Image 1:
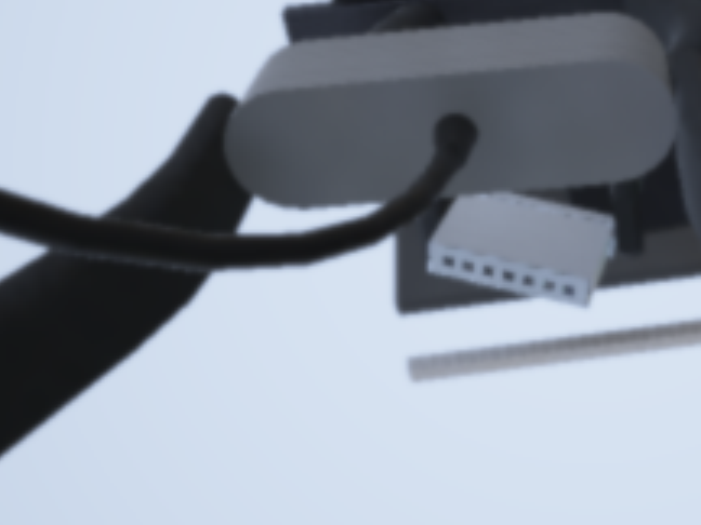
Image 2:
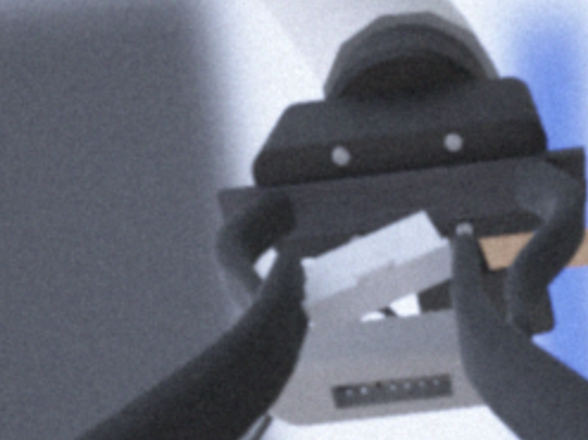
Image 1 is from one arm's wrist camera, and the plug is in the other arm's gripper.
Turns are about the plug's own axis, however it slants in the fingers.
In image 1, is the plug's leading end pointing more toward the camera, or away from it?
Toward
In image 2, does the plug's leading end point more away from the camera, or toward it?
Away
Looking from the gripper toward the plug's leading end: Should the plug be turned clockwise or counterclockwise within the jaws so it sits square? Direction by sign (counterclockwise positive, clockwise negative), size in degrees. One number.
-13
